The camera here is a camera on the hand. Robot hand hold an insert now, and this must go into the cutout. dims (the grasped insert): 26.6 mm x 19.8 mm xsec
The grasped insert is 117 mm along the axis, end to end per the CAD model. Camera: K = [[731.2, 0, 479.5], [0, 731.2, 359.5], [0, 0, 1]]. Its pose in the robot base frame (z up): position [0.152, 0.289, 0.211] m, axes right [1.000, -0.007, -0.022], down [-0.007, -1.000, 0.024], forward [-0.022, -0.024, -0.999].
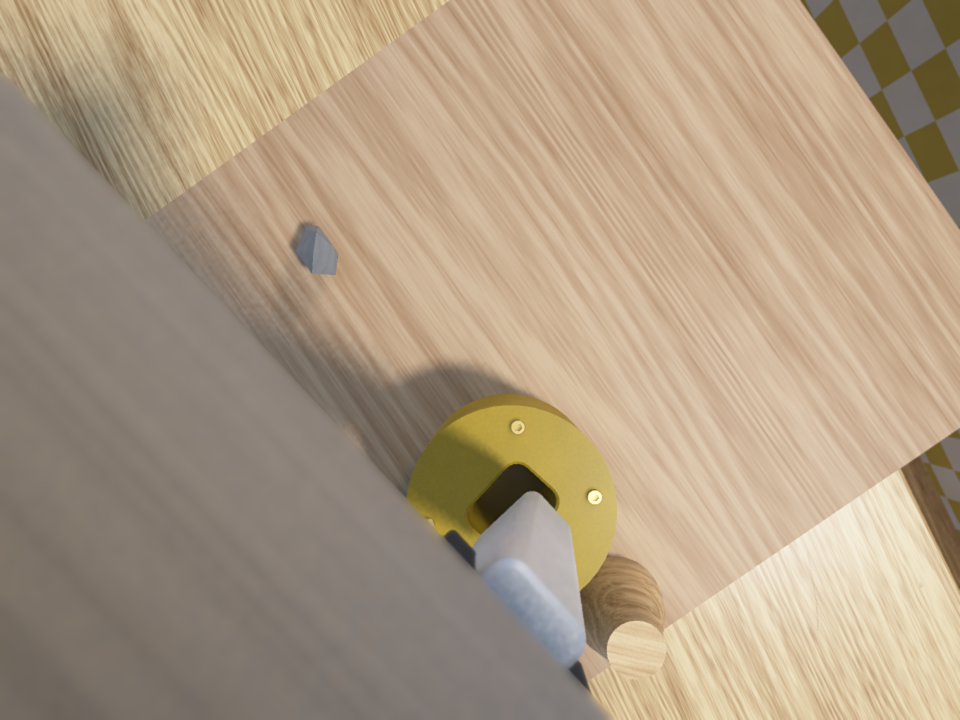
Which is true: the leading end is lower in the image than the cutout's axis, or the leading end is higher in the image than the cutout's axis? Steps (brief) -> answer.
Leading end at (523, 537), cutout at (511, 509)
Gap along the axis ≈ 30.8 mm
Pushed straight in, it lands at (520, 514)
Its miss has a component of 5.4 px toward the bottom of the picture
Scale that way ≈ 2.76 px/mm
Offset = 5.4 / 2.76 = 2.0 mm
Answer: Lower
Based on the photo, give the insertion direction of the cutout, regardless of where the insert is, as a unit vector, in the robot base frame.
[0.00, 0.00, -1.00]
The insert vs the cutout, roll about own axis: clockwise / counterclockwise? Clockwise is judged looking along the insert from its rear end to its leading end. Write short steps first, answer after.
Across its leading end, its midline runs from (505, 516) to (542, 558)
Matched to the cutout, that would run from (503, 518) to (544, 556)
So it's rolled about 4° clockwise
Answer: Clockwise
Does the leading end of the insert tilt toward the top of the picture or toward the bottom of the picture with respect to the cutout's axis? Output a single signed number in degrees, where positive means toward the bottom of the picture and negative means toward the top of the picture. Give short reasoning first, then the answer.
Leading end at (523, 537)
50 mm back along its center line: (515, 568)
If it were straight, that would be at (531, 590)
The difference has a component of 21.2 px toward the top of the picture
At about 3.97 px/mm, that's 21.2 / 3.97 = 5.3 mm
Its rear end leans asin(5.3 / 50) = 6° that way, so its leading end points toward the bottom of the picture
Answer: 6
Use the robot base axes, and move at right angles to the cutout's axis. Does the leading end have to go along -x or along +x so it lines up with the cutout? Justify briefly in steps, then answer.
Move right ≈ -3.1 mm, along [1.00, -0.01, 0.00]
Move toward the bottom of the picture ≈ -2.0 mm, along [-0.01, -1.00, 0.00]
x: -3.1 × 1.0 + -2.0 × -0.01 = -3.1 mm
Answer: -x
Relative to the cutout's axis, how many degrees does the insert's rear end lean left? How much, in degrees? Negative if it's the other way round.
5
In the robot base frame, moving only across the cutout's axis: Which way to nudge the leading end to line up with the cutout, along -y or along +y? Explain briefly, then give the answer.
Move right ≈ -3.1 mm, along [1.00, -0.01, 0.00]
Move toward the bottom of the picture ≈ -2.0 mm, along [-0.01, -1.00, 0.00]
y: -3.1 × -0.01 + -2.0 × -1.0 = 2.0 mm
Answer: +y
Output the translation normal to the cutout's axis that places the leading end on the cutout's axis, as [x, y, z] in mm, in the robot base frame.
[-3.1, 2.0, 0.0]
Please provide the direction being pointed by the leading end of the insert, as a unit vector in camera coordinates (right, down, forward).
[0.10, 0.08, 0.99]
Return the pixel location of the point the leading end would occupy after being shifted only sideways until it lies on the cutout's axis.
(514, 531)
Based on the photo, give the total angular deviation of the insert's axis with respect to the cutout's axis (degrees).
8
